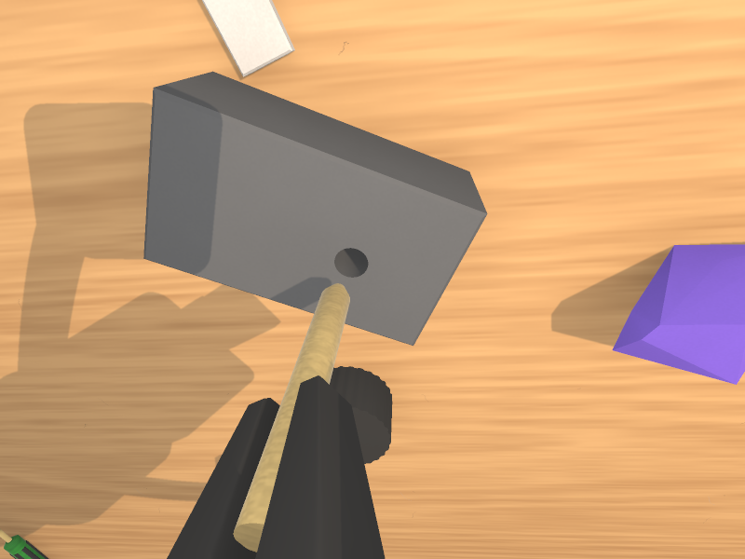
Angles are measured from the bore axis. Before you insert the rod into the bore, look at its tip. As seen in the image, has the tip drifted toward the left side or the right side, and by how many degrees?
The right side, 2 degrees
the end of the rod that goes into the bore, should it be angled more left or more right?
left
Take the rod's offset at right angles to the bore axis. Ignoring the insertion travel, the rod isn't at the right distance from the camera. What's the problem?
It's too far from the camera.
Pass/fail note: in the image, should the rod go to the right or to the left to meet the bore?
To the right
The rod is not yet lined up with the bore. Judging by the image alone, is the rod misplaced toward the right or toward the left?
Toward the left
